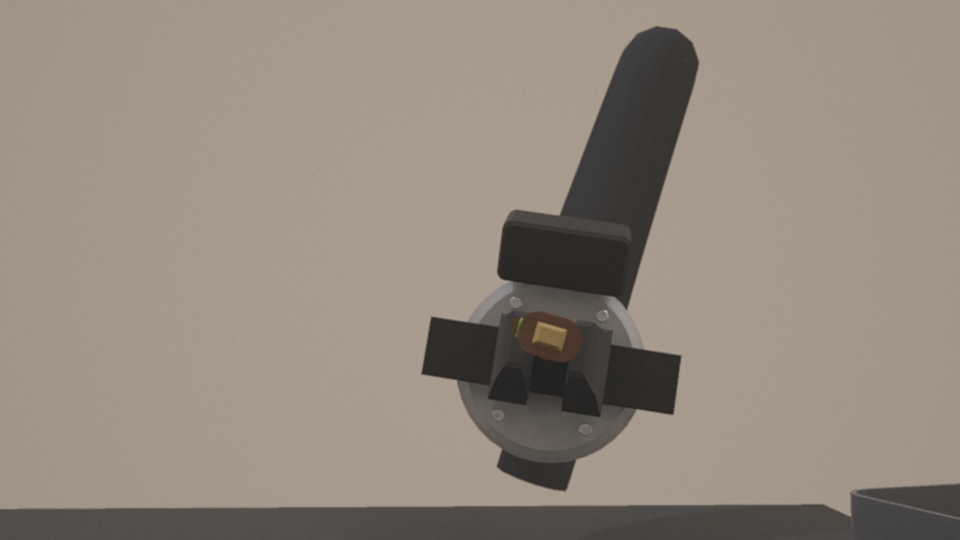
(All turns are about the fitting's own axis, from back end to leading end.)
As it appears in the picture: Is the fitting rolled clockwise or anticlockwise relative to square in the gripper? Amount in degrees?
7 deg clockwise

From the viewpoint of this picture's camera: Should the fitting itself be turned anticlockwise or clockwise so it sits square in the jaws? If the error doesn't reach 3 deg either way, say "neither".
Anticlockwise
